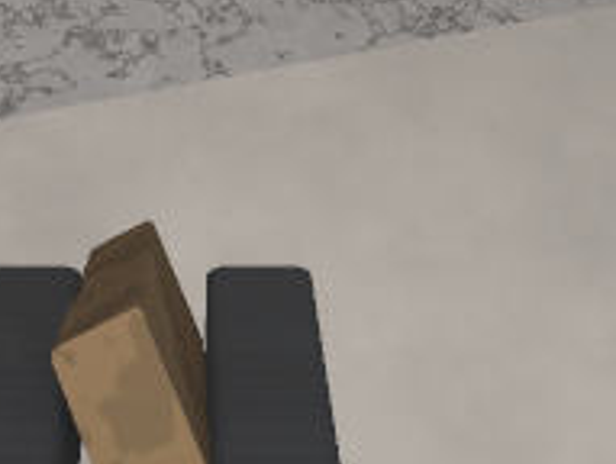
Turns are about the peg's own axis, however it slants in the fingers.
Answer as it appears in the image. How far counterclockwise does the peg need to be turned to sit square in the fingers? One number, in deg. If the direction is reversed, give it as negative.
-25.1
